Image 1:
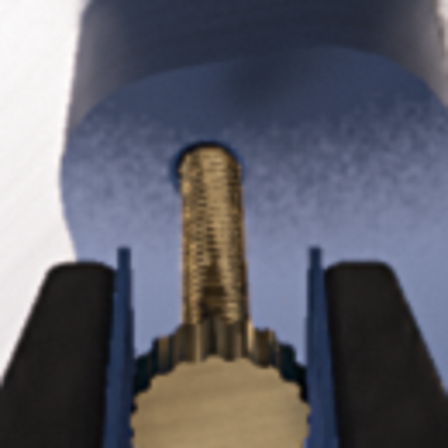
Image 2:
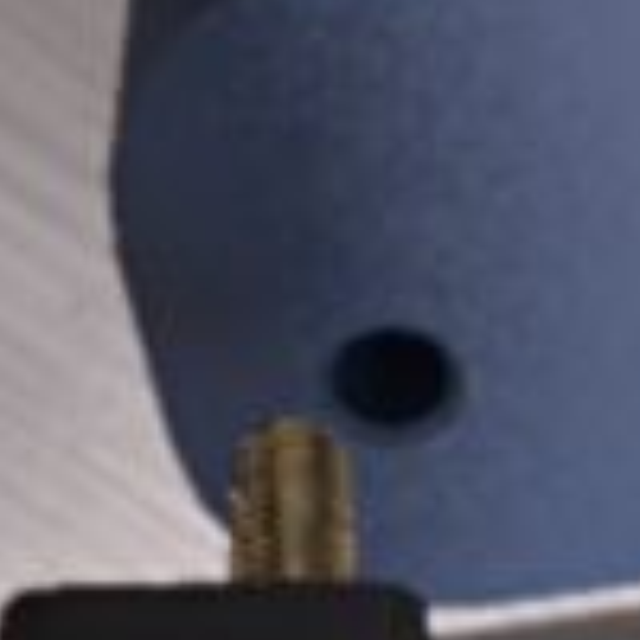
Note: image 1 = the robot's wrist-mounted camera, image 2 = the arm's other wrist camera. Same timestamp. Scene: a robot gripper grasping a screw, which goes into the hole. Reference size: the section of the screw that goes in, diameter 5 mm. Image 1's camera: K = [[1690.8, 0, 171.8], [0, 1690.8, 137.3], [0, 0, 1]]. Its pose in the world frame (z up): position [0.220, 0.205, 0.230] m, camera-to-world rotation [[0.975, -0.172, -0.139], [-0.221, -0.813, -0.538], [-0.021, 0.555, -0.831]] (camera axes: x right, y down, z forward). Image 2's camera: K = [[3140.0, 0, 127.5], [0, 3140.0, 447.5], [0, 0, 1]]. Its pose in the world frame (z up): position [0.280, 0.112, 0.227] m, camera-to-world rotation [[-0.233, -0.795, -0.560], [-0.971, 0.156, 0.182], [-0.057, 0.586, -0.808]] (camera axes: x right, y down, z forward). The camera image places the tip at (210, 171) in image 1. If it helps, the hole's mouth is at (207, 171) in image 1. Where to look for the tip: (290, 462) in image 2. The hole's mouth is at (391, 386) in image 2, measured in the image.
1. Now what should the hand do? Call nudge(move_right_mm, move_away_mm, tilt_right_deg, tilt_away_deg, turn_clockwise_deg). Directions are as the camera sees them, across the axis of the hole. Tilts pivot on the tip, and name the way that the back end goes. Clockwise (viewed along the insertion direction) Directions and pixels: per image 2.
nudge(4.3, 0.4, 0, 1, 0)
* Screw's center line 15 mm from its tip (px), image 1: (215, 290)
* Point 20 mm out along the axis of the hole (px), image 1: (206, 325)
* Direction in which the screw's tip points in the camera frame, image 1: [0.00, -0.56, 0.83]
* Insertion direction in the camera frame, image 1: [0.02, -0.56, 0.83]
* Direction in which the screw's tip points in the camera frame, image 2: [0.06, -0.57, 0.82]
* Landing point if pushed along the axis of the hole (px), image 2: (292, 378)
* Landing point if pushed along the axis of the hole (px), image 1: (210, 128)

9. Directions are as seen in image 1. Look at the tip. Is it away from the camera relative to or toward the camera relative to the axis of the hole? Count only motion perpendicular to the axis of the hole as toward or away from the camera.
Toward

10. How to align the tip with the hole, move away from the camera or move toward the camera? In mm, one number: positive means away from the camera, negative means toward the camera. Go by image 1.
+4.4
